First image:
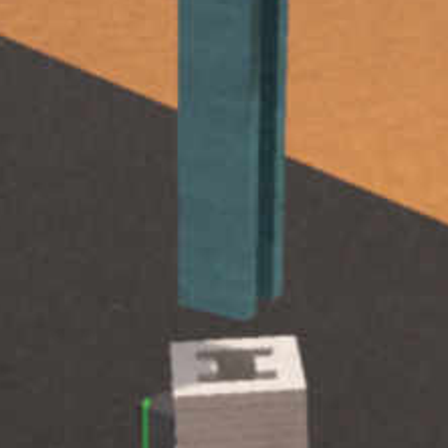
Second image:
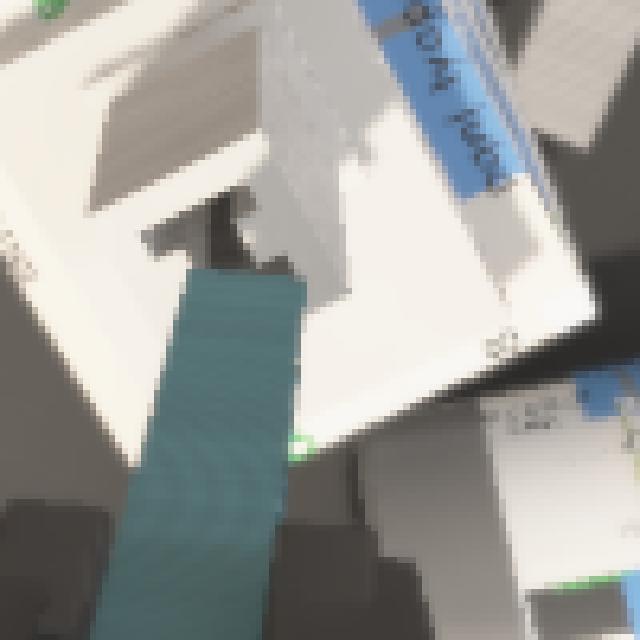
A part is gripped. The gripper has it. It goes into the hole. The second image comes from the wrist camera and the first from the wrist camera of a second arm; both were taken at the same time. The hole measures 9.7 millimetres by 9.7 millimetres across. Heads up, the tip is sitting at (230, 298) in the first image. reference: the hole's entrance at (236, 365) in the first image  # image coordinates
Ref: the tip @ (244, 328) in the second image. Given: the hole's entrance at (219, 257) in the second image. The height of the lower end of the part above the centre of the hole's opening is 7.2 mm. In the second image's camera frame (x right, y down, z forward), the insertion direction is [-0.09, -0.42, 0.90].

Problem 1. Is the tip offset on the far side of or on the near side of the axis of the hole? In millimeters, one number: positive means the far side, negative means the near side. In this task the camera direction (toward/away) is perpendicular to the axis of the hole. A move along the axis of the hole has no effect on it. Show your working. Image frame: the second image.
The second image: tip at (244, 328), hole at (219, 257)
The first image: tip at (230, 298), hole at (236, 365)
Let g be the gap along the axis, d the offset away from the second image's camera, and s the offset to the right in the second image
s ≈ 2.1 mm
In the second image it looks 5.5 mm out along the axis: 0.35 g + 0.94 d - 0.01 s = 5.5
In the first image it looks 8.2 mm out along the axis: 0.91 g + 0.36 d + 0.19 s = 8.2
Solving: g = 7.3 mm, d = 3.1 mm
So: 3.1

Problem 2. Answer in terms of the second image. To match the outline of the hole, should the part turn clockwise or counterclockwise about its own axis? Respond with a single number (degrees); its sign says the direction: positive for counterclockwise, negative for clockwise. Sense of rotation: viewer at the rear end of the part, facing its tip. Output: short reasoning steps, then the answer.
Across its tip, its midline runs from (184, 323) to (303, 334)
Matched to the hole, that would run from (191, 353) to (296, 304)
So it's rolled about 32° clockwise
So: 32
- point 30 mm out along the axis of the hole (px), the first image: (225, 130)
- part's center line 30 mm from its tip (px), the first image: (233, 63)
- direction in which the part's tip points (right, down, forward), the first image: [-0.06, 0.88, 0.48]
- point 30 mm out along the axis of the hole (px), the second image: (213, 406)
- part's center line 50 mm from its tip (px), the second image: (187, 633)
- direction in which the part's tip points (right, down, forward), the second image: [-0.03, -0.41, 0.91]
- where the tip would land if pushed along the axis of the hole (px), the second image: (244, 295)
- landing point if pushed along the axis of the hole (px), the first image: (233, 352)

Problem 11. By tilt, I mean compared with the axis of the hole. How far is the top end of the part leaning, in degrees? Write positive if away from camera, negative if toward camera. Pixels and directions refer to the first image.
-2°
